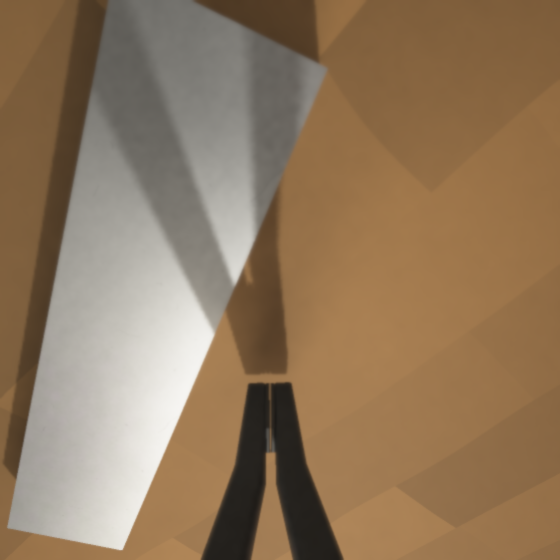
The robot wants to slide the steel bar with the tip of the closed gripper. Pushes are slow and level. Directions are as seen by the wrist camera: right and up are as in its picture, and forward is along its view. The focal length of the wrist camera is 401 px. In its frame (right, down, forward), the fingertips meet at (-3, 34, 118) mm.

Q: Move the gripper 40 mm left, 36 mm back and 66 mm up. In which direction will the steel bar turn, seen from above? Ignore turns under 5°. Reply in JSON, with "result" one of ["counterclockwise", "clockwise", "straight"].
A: {"result": "counterclockwise"}

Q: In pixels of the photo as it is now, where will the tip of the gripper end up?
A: (71, 121)

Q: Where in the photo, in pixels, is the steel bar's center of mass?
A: (127, 351)

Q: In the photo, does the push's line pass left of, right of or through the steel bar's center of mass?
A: Right of it
